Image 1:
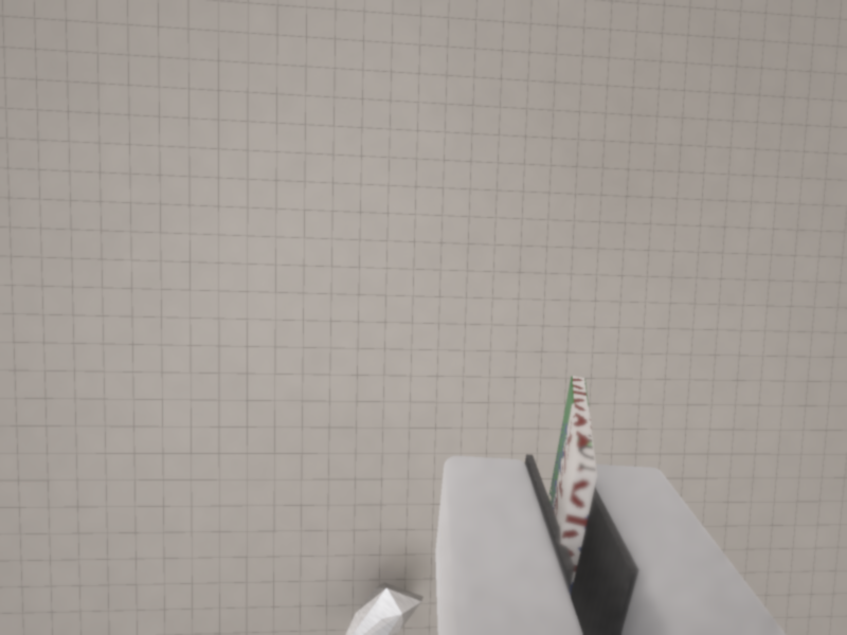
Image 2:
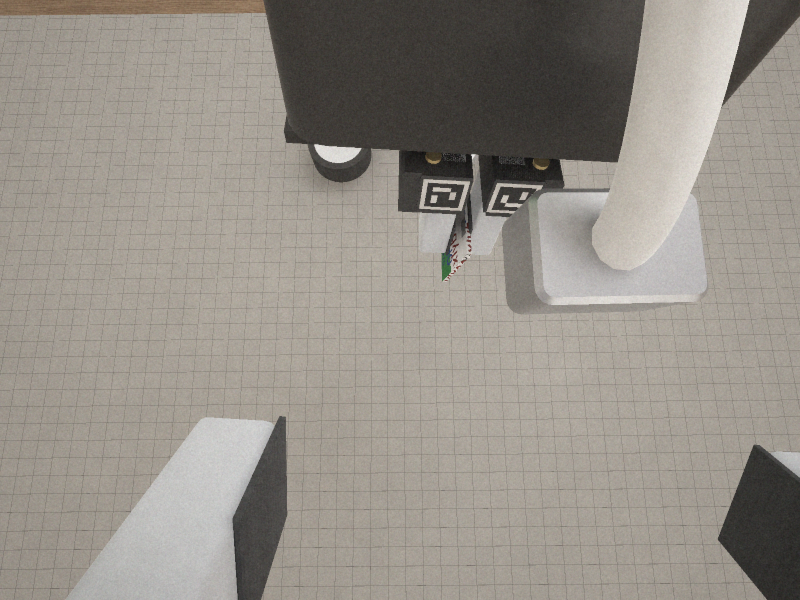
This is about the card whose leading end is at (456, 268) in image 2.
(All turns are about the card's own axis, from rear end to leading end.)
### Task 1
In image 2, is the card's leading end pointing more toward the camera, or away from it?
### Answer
Toward
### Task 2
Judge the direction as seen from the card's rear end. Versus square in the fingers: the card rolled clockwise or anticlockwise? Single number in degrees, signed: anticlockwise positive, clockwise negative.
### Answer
16
